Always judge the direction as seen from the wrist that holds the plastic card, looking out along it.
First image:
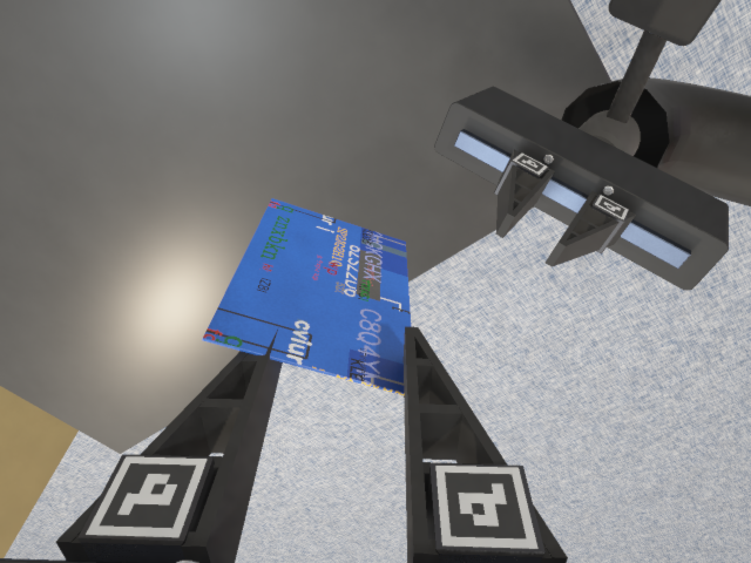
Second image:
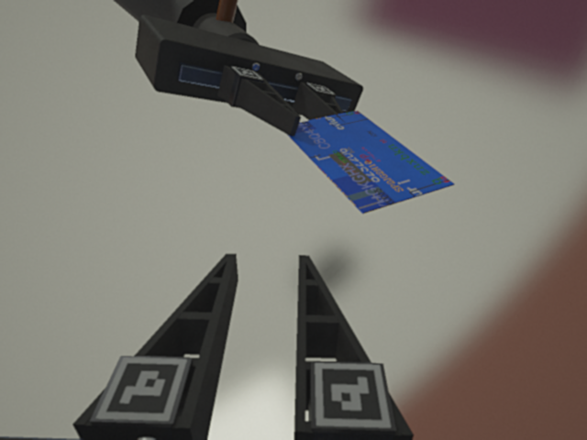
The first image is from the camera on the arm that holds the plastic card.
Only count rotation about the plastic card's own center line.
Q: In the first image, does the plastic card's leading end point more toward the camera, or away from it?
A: Away

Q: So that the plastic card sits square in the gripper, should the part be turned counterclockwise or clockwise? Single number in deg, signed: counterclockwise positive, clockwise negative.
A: 19
